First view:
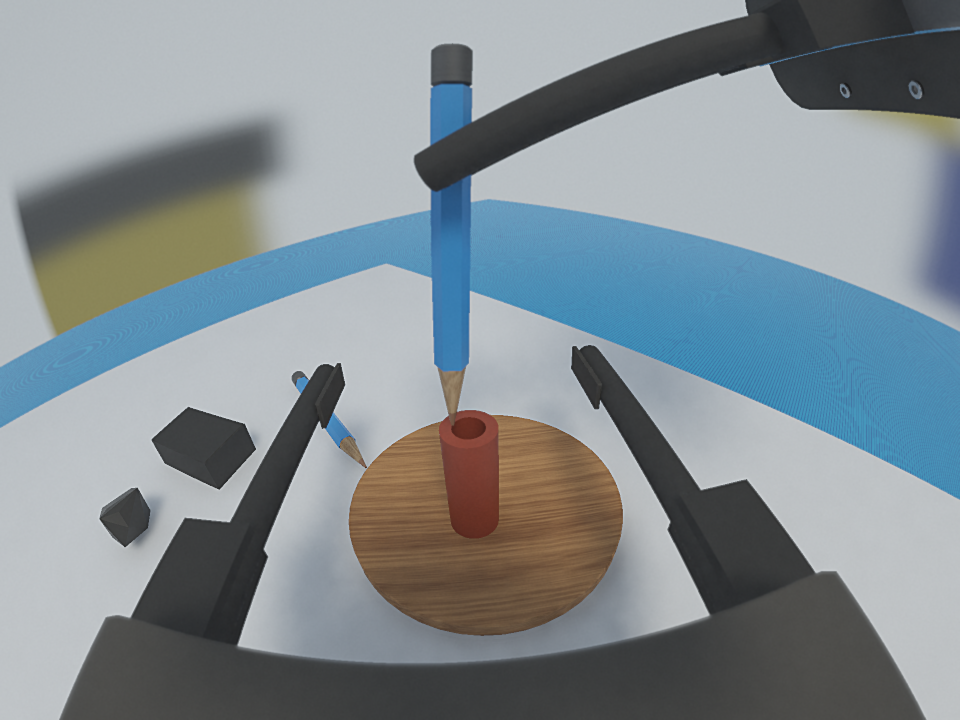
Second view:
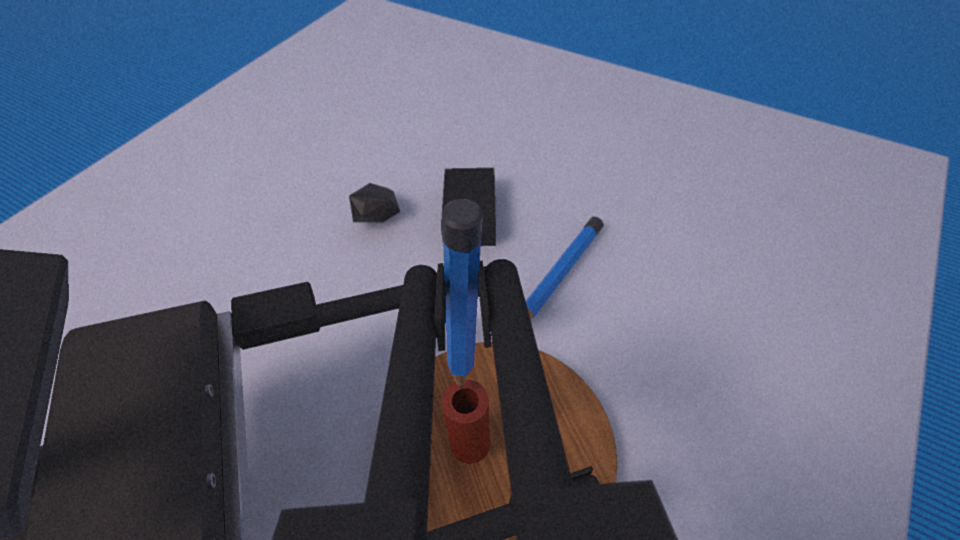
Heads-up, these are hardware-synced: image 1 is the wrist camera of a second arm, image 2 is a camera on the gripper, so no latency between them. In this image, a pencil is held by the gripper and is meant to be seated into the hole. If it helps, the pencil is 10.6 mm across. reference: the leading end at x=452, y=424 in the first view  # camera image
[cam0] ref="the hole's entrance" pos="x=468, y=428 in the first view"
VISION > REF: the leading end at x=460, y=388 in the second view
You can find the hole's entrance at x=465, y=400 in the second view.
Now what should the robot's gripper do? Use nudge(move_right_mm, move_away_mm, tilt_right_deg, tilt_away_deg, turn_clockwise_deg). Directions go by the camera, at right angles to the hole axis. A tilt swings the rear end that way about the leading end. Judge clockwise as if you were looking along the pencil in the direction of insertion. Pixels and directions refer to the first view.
nudge(5.2, 0.3, -4, -3, 0)
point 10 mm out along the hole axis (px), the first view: x=466, y=404
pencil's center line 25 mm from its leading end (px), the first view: x=451, y=357
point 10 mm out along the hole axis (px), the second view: x=463, y=390
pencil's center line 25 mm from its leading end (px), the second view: x=460, y=362
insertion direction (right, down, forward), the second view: [0.03, 0.62, 0.79]
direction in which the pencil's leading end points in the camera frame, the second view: [-0.03, 0.58, 0.81]
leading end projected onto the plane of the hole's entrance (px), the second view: x=460, y=390
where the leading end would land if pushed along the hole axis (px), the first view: x=453, y=429
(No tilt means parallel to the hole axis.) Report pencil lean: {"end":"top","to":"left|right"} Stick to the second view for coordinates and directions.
{"end":"top","to":"right"}
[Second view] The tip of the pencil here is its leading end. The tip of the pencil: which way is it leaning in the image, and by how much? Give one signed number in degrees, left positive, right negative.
3.2°
